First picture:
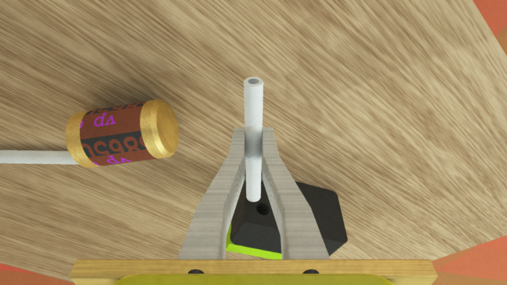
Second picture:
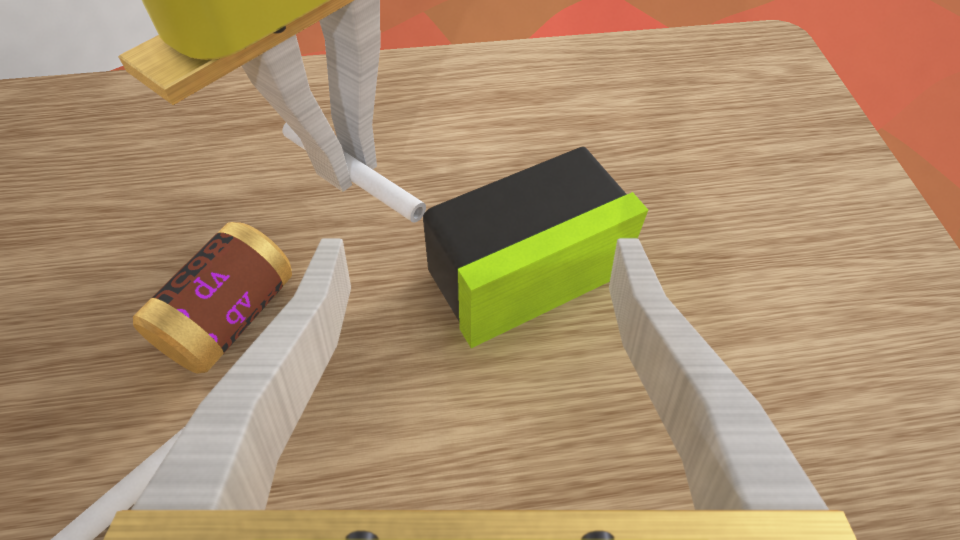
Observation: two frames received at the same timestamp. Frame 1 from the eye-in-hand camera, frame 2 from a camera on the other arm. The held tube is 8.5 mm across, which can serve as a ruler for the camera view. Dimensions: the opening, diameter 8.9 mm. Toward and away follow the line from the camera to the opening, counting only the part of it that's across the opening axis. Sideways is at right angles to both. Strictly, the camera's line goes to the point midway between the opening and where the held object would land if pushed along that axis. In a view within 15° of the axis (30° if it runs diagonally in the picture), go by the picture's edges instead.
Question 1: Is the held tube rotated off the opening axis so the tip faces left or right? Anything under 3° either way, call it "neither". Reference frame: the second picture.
Right
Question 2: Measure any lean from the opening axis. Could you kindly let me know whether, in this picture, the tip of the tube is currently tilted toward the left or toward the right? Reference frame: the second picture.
The tip is tilted toward the right.
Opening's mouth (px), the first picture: (262, 208)
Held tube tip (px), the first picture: (253, 196)
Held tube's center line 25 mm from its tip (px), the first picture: (253, 166)
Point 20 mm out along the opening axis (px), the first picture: (275, 190)
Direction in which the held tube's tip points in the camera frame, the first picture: [0.00, 0.77, 0.64]
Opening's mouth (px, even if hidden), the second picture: (452, 219)
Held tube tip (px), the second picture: (418, 212)
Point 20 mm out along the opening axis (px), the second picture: (428, 183)
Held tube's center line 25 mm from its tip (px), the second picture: (372, 182)
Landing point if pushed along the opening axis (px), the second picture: (429, 229)
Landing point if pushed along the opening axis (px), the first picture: (248, 204)
